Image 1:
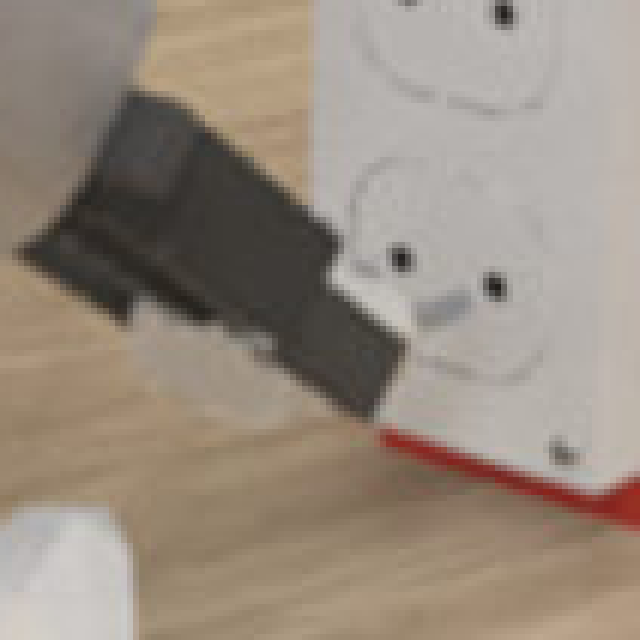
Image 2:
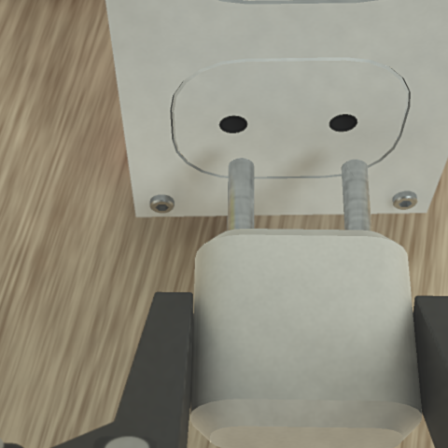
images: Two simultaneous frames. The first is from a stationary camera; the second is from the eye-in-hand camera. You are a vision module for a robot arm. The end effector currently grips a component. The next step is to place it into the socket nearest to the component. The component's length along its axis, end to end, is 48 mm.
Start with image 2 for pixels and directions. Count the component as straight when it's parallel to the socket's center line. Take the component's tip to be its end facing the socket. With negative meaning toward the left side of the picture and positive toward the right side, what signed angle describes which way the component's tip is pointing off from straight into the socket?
+2°
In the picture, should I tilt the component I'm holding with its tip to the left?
Yes
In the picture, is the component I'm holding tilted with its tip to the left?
No
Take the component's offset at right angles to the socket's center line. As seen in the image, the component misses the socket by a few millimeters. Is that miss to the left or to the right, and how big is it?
To the right, 1.1 mm
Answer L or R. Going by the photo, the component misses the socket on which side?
R
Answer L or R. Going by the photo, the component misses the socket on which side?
R
